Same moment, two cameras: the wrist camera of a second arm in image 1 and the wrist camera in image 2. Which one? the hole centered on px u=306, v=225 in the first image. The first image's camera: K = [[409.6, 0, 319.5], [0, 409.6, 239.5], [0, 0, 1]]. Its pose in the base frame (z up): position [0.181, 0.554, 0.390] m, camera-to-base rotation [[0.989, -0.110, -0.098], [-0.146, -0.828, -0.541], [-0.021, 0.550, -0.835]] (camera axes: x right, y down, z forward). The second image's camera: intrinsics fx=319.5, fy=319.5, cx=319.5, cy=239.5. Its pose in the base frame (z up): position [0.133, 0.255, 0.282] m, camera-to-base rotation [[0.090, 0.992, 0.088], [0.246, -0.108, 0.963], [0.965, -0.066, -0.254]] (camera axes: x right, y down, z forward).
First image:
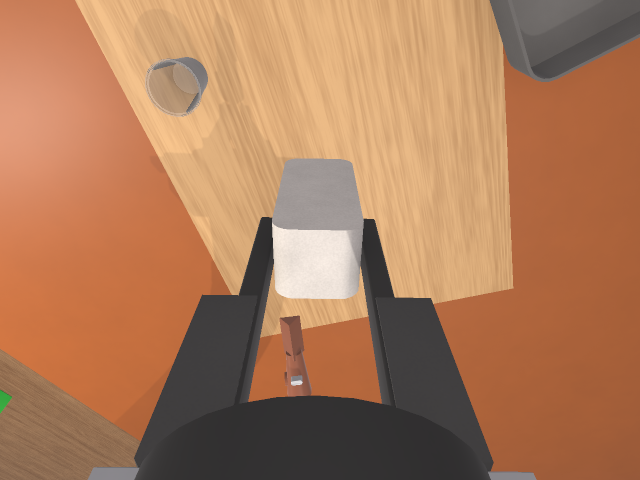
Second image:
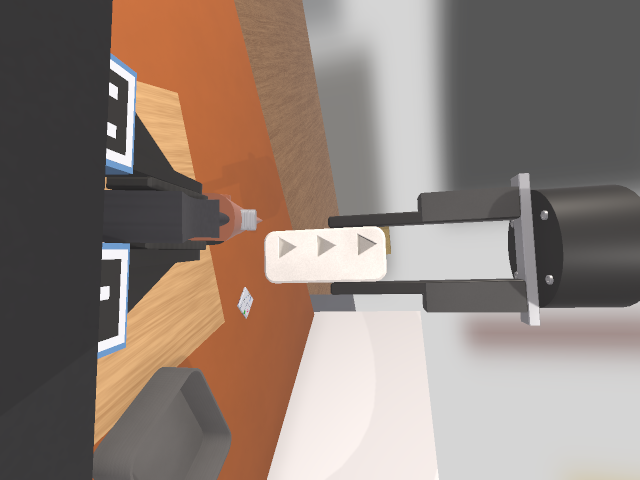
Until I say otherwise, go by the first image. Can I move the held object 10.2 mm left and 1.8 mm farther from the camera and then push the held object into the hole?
No. That move goes the wrong way. Swing the held object's back end 6° left and 11° farther from the camera, pivoting on its leading end. Twist it 4° counterclockwise, as seen from its back end. Move the held object 10.2 mm right and 1.8 mm farther from the camera. Then push it straight in.
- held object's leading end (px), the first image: (289, 319)
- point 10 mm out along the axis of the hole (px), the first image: (306, 242)
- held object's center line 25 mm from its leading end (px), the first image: (294, 355)
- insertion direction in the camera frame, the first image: [0.02, -0.87, -0.49]
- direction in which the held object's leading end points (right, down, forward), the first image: [-0.10, -0.94, -0.33]
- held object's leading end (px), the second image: (247, 220)
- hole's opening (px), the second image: (284, 247)
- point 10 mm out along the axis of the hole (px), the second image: (279, 246)
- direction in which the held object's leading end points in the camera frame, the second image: [0.01, -0.05, 1.00]
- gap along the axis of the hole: 61.8 mm
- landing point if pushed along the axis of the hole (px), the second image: (287, 231)
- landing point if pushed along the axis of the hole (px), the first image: (286, 227)
